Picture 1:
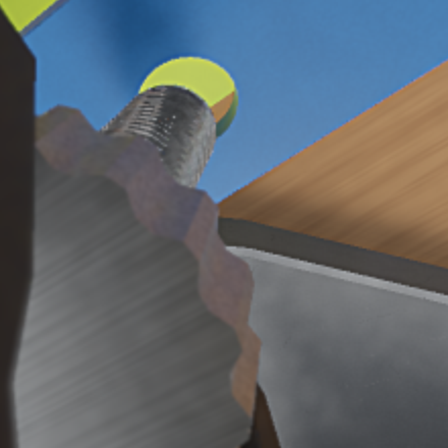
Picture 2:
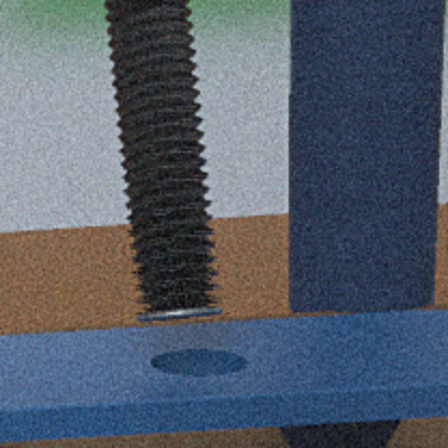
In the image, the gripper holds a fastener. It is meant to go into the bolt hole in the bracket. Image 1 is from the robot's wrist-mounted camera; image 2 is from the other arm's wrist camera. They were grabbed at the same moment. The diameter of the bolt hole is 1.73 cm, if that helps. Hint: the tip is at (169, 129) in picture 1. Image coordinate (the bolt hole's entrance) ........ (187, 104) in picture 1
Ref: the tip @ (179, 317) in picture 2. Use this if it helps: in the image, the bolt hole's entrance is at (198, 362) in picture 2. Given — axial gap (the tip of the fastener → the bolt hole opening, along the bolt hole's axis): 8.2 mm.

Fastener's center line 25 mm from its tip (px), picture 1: (139, 171)
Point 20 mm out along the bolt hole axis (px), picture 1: (193, 159)
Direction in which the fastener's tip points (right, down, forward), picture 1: [0.31, -0.32, 0.90]
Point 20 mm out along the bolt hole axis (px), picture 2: (197, 255)
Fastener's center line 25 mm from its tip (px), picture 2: (165, 183)
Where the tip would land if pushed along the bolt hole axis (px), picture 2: (180, 361)
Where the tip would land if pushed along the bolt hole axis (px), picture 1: (168, 108)
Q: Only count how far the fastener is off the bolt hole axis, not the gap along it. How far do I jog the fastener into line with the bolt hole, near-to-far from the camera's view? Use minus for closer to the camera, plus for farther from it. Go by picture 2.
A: -0.7 mm
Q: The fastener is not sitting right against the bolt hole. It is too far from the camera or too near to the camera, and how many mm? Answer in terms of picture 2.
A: Too far from the camera, by 0.7 mm.
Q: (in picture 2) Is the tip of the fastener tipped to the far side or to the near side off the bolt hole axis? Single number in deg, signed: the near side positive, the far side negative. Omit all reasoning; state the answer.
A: 16
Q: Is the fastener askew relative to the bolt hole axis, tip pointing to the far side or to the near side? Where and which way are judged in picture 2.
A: Near side
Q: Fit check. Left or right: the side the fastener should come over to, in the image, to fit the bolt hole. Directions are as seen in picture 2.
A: Right
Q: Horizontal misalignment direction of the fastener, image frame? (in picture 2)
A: left
